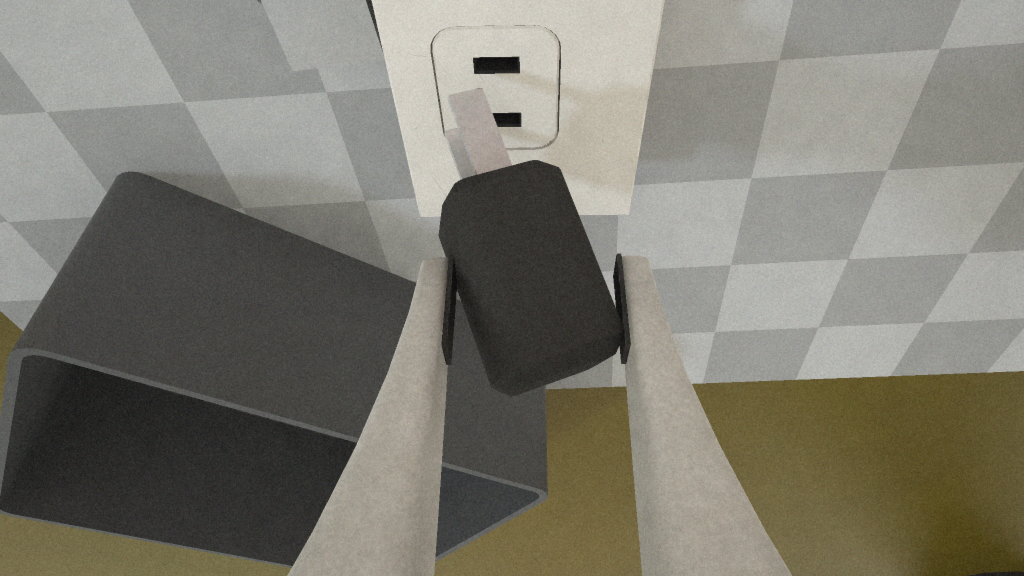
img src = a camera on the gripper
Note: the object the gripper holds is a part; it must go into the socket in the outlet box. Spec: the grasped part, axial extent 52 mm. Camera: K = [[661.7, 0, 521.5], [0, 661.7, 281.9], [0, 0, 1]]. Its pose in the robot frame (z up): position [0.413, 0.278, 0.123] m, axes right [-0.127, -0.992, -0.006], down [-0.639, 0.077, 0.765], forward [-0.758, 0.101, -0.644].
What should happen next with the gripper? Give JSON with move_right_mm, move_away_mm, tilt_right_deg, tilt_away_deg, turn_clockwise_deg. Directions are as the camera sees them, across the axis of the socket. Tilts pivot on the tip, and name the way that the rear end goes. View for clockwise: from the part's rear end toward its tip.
{"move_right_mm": 6.6, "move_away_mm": -0.7, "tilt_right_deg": -22, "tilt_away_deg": -21, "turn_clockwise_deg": -7}

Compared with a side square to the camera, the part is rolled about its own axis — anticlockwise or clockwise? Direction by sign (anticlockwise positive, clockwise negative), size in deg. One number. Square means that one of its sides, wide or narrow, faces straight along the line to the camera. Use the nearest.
-14

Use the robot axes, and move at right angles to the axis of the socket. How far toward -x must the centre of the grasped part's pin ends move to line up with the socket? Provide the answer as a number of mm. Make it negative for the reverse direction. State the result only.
+0.8

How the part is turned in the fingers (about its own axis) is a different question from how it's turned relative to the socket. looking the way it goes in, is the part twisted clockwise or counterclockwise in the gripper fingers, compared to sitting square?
clockwise

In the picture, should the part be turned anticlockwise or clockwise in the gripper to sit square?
anticlockwise

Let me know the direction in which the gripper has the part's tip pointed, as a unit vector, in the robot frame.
[0.47, 0.29, -0.83]

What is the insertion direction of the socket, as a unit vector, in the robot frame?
[0.09, -0.01, -1.00]
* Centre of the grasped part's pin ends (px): (461, 111)
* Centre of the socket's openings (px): (498, 93)
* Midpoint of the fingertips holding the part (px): (535, 265)
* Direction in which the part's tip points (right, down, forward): [-0.34, -0.92, 0.21]
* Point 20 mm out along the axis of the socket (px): (495, 170)
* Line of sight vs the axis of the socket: 39°
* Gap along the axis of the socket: 4.8 mm
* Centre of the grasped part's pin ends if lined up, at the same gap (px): (497, 110)
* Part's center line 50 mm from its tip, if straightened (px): (441, 348)
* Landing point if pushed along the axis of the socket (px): (463, 94)
